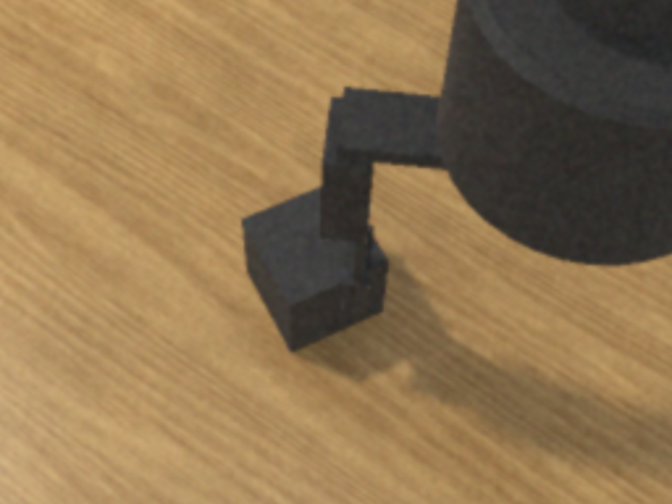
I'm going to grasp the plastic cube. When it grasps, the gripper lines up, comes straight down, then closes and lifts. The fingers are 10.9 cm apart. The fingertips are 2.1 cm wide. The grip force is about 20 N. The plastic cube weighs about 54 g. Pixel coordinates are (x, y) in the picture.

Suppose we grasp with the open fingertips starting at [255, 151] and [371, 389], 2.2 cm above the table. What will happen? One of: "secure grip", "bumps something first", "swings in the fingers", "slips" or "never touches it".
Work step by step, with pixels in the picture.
Way in: clear.
The fingers overlap it by 1.7 cm from their tips.
Width at the pads: 3.9 cm
Once gripped, the pads press on it head-on.
Weight: about 54 g
Center of mass: [314, 267], 0.2 cm horizontally from the middle of where it's gripped
The pads can hold that.
Answer: secure grip
